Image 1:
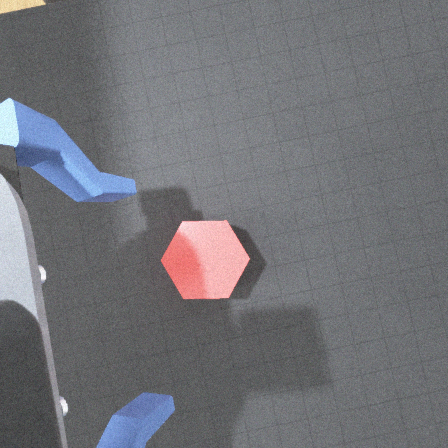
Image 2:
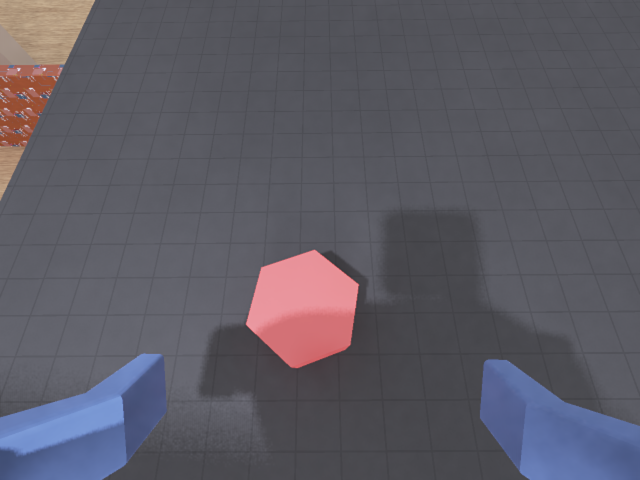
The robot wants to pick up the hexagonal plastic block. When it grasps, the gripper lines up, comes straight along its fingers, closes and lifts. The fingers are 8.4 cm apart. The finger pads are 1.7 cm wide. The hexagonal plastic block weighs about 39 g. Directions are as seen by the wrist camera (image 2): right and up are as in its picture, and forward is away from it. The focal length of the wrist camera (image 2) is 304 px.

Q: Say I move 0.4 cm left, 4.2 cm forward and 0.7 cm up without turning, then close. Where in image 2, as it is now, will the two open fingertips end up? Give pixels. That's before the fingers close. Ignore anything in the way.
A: [209, 319] and [417, 322]

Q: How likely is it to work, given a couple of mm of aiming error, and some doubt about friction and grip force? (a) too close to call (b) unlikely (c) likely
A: c
